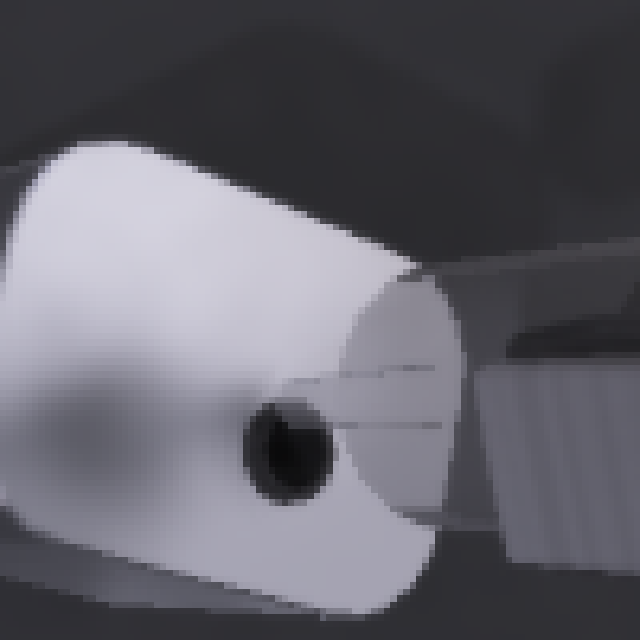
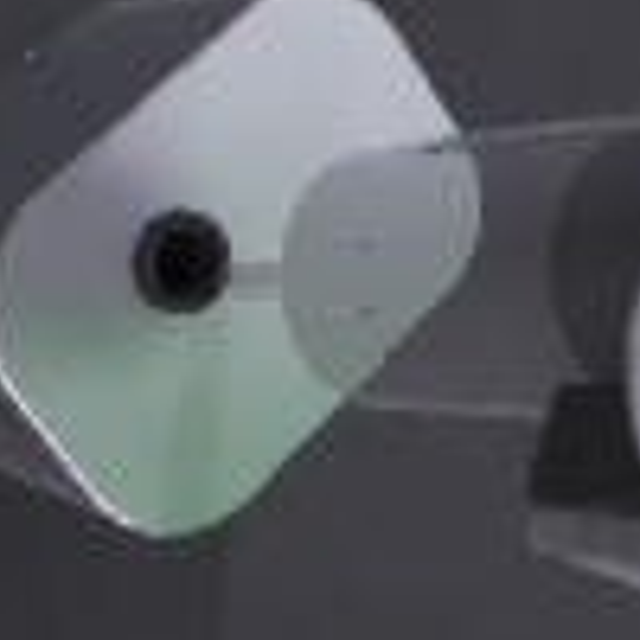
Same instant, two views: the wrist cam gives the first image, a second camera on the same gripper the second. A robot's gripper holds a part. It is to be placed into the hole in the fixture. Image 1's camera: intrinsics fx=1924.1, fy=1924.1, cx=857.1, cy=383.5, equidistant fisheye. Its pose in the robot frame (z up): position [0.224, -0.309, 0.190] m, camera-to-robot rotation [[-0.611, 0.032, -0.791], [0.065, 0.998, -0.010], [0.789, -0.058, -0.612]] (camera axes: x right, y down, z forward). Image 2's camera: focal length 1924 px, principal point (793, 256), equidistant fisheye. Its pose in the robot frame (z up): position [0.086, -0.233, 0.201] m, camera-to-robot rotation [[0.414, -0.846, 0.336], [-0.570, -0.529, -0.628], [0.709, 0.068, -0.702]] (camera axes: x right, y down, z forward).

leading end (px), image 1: (295, 402)
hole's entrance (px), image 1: (296, 451)
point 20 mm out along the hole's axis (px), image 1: (433, 444)
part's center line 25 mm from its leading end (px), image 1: (450, 396)
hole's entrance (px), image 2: (188, 262)
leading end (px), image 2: (237, 281)
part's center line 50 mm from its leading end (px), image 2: (594, 270)
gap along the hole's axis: 0.2 cm
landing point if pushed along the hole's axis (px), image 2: (228, 280)
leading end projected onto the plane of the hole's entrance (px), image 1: (285, 403)
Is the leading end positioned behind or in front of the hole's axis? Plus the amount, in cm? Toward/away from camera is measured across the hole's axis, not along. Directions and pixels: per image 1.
in front, 0.1 cm
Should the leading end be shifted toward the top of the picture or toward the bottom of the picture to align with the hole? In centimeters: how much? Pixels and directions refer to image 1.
down, 0.5 cm
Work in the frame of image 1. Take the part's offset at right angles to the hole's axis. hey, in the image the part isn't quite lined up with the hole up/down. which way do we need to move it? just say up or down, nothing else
down
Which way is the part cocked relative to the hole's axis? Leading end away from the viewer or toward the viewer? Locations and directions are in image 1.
away
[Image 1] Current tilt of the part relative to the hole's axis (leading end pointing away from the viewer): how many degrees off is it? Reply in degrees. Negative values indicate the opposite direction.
5
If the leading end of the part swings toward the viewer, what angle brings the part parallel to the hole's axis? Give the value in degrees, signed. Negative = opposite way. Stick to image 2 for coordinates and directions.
-1
